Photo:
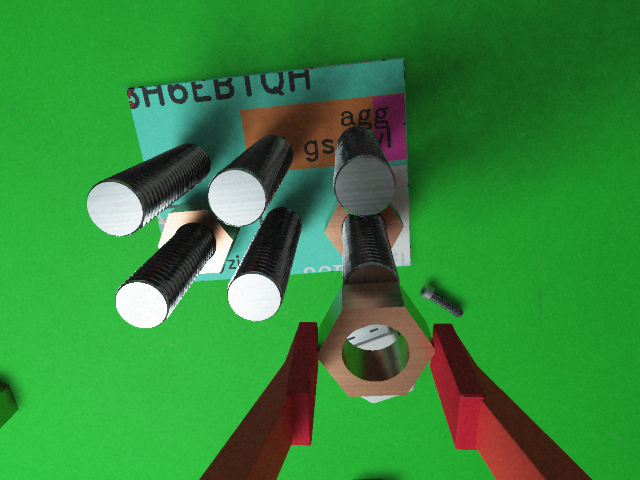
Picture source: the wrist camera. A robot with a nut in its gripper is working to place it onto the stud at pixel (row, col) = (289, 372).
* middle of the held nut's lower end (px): (372, 324)
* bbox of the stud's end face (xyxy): [345, 265, 398, 313]
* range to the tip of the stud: 15.1 cm
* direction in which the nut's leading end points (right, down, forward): [0.05, -0.35, 0.93]
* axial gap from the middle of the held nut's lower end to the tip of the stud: 1.0 mm
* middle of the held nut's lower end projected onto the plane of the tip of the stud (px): (371, 323)
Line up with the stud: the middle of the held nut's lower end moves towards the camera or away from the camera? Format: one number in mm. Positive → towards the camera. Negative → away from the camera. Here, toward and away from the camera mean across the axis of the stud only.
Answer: 12.9
